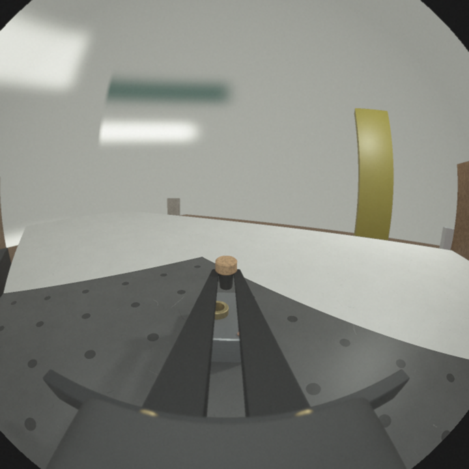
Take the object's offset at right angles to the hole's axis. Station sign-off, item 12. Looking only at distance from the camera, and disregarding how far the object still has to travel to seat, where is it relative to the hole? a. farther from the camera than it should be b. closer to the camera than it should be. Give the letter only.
a
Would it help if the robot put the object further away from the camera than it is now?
No
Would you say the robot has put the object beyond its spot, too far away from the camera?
Yes
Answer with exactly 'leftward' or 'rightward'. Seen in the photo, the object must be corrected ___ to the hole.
leftward
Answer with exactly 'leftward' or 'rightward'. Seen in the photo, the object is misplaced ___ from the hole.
rightward
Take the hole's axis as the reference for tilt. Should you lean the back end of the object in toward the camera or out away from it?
away
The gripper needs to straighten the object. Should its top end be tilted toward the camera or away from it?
away
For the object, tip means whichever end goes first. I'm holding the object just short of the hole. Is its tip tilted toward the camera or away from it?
Away from the camera.
